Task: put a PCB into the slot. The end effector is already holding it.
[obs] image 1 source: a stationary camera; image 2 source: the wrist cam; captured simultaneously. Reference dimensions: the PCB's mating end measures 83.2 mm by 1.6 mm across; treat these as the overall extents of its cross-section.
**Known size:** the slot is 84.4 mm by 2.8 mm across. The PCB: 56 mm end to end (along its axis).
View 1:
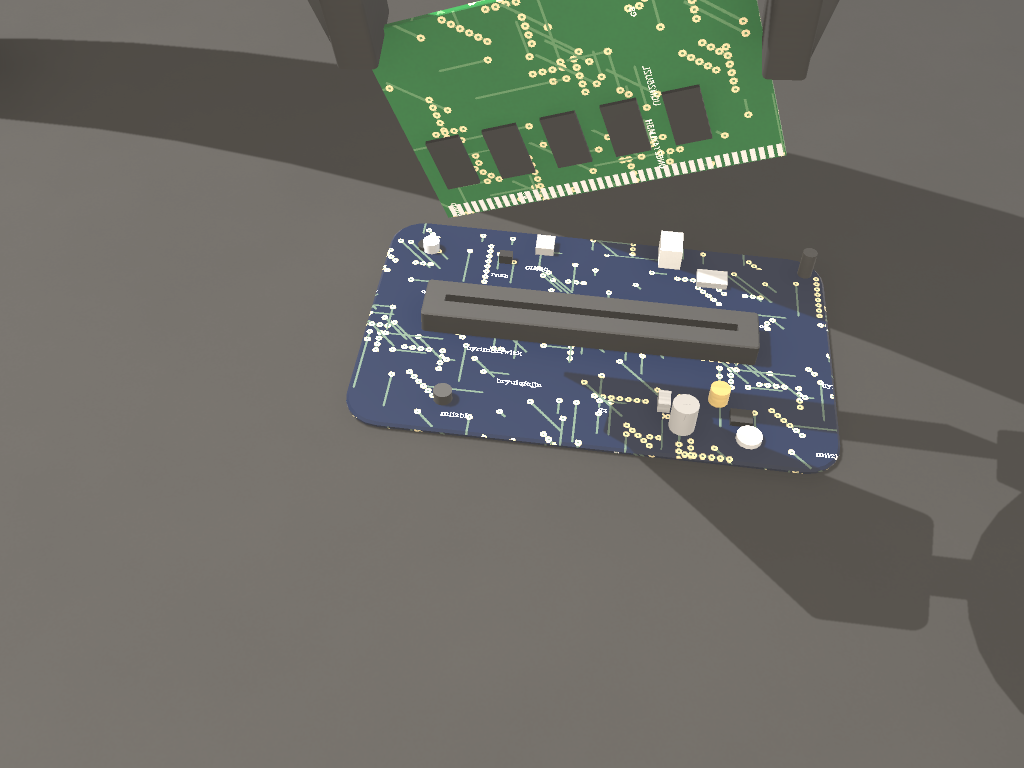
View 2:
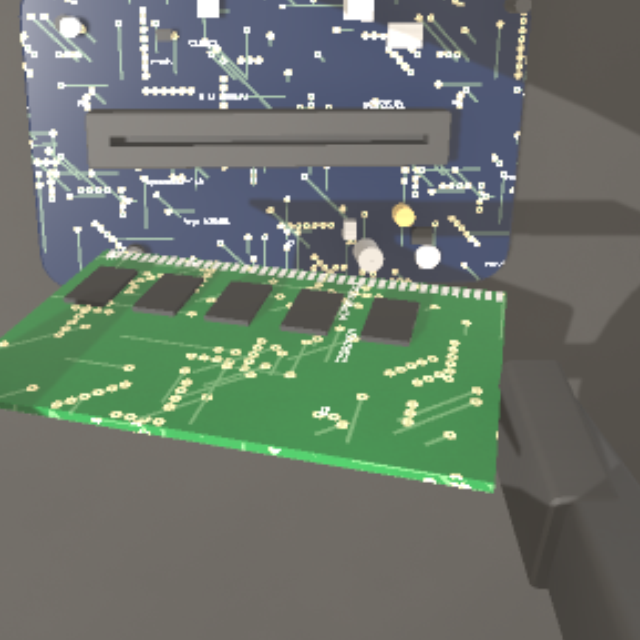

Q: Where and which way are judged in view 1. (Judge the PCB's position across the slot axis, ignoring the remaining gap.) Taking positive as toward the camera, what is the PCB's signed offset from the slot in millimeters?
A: +16.5 mm

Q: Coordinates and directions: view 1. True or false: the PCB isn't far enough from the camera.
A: True

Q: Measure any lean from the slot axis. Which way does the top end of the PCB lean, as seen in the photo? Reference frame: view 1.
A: Left

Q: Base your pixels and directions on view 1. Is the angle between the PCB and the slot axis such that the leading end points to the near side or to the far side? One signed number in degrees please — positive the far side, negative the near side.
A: 6

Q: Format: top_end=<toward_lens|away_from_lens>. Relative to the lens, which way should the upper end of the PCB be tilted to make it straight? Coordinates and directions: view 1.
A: top_end=away_from_lens

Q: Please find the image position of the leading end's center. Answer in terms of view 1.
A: (609, 186)

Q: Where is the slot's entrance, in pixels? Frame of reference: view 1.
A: (590, 312)

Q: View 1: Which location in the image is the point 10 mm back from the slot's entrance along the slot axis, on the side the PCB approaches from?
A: (593, 286)

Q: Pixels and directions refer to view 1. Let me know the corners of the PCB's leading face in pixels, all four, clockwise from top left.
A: (456, 212), (777, 152), (778, 157), (455, 217)

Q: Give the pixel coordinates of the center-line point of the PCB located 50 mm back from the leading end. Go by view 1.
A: (547, 11)

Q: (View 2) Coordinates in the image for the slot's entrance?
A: (271, 140)

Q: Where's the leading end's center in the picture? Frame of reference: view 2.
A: (293, 272)

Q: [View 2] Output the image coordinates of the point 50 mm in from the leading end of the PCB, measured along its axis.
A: (205, 414)

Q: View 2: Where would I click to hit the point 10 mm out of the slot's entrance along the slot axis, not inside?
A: (273, 147)

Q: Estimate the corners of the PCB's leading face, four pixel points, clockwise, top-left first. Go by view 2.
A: (114, 249), (495, 290), (495, 298), (115, 256)

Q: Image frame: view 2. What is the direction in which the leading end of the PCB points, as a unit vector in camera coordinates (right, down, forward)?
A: [0.27, -0.38, 0.88]

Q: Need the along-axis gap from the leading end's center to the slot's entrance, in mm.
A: 57.6 mm

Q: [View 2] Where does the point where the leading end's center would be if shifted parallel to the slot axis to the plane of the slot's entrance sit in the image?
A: (274, 201)

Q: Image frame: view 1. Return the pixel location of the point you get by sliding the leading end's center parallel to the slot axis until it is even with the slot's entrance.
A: (590, 353)

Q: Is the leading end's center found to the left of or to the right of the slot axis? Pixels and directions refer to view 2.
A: Right
